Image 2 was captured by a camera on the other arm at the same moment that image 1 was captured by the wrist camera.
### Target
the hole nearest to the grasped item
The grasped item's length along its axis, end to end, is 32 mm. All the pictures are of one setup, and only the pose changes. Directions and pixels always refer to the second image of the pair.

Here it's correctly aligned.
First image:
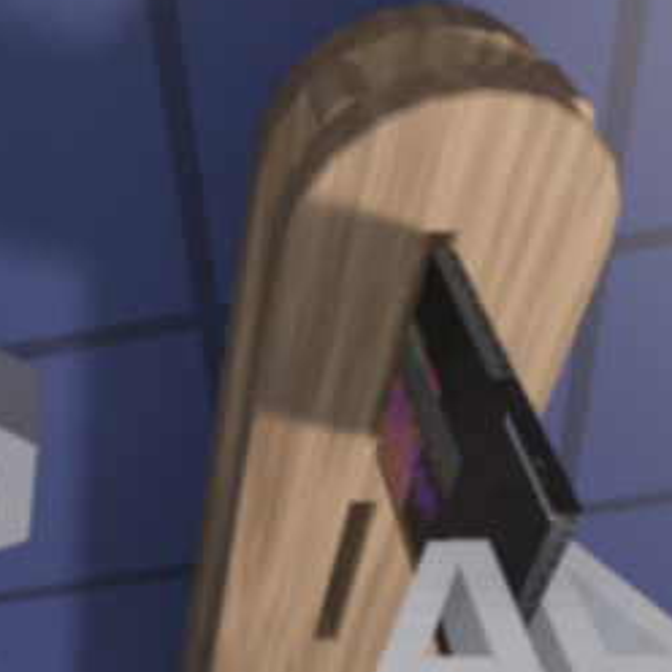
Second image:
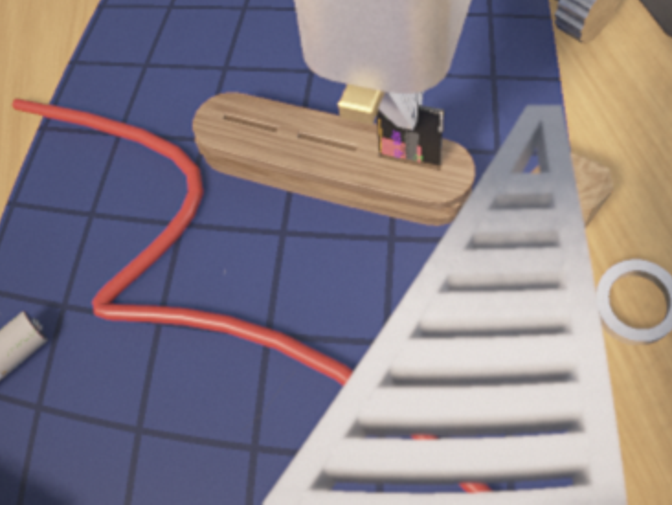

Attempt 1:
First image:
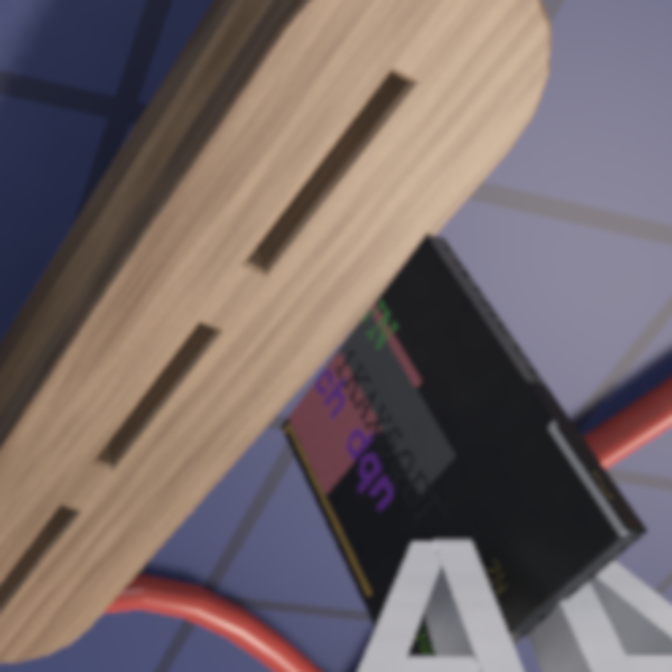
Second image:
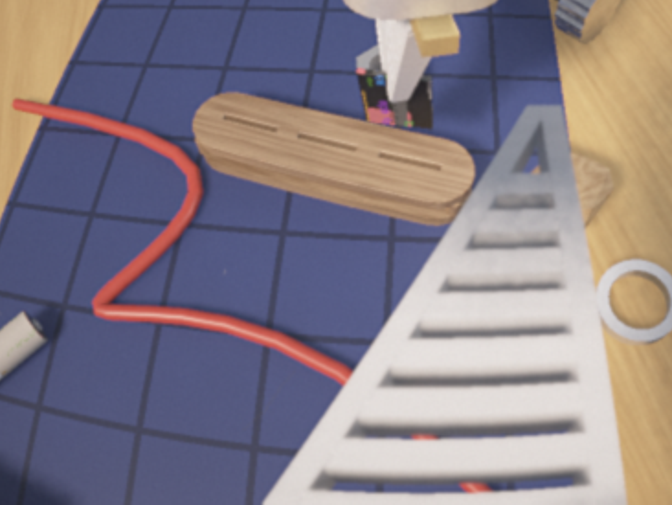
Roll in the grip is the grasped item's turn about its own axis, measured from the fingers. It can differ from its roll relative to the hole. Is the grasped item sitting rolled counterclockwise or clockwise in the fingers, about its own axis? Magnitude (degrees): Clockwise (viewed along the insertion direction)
Clockwise, 22.5°

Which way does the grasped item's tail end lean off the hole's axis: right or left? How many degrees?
Left, 2.6°

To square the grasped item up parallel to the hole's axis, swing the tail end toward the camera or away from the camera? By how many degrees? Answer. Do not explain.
Away, 8.9°

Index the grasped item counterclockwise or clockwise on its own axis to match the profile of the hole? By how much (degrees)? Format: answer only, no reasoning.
Clockwise, 5.9°
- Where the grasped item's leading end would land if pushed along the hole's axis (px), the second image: (400, 157)
